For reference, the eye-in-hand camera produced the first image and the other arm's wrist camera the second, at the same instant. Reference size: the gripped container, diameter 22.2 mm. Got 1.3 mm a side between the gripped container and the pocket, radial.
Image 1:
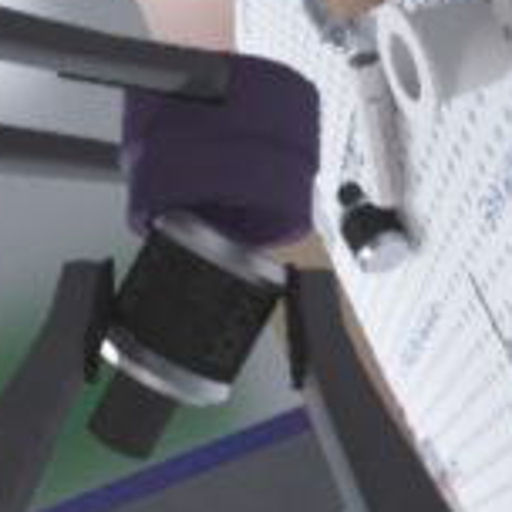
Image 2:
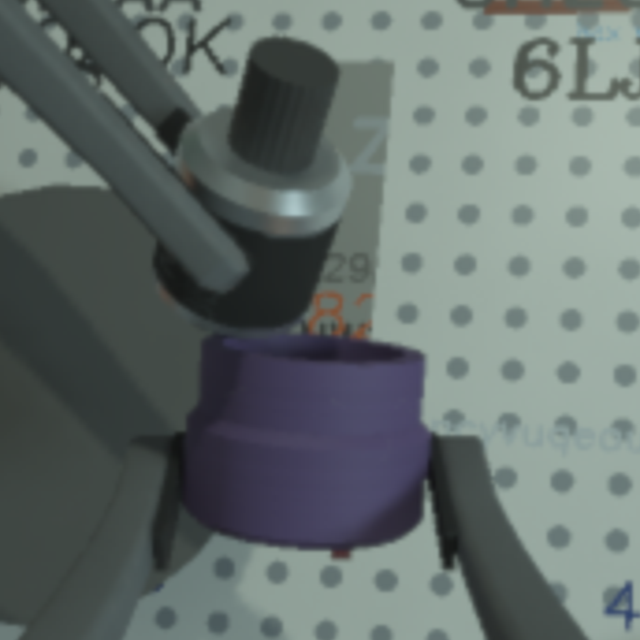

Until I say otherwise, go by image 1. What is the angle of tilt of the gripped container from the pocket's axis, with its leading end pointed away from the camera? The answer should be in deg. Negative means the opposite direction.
-21

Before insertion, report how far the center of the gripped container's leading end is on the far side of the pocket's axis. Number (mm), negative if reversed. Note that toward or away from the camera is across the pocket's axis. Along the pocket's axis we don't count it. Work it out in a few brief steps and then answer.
Image 1: leading end at [230, 237], pocket at [219, 226]
Image 2: leading end at [228, 294], pocket at [314, 347]
Let g be the gap along the axis, d the offset away from image 1's camera, and s the offset to the right in image 1
s ≈ 1.8 mm
In image 1 it looks 1.6 mm out along the axis: 0.95 g + 0.31 d = 1.6
In image 2 it looks -12.2 mm across the axis (right is positive): 0.98 d + 0.21 s = -12.2
Solving: g = 5.9 mm, d = -12.8 mm
Answer: -12.8

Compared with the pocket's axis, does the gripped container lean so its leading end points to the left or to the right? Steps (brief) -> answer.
Leading end at [230, 237]
30 mm back along its center line: [135, 408]
If it were straight, that would be at [226, 436]
The difference has a component of 94.3 px to the left
At about 6.72 px/mm, that's 94.3 / 6.72 = 14.0 mm
Its tail end leans asin(14.0 / 30) = 28° that way, so its leading end points to the right
Answer: right

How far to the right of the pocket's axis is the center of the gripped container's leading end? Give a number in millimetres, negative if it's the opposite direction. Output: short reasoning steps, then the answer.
Leading end at [230, 237], pocket at [219, 226]
Gap along the axis ≈ 5.8 mm
Pushed straight in, it lands at [231, 201]
Its miss has a component of 11.5 px to the right
Scale that way ≈ 6.33 px/mm
Offset = 11.5 / 6.33 = 1.8 mm
Answer: 1.8
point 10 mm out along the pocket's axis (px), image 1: [218, 285]
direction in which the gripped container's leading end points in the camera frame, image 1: [0.49, -0.87, -0.09]
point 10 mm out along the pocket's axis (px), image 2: [319, 272]
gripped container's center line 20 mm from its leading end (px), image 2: [263, 173]
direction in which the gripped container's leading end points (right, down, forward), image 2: [-0.27, 0.67, 0.69]
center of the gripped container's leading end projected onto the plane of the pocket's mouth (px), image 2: [226, 336]

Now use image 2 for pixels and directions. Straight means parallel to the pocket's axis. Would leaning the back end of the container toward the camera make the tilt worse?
Yes

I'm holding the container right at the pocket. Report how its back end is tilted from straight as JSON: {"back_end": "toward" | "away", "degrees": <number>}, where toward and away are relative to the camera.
{"back_end": "toward", "degrees": 33}
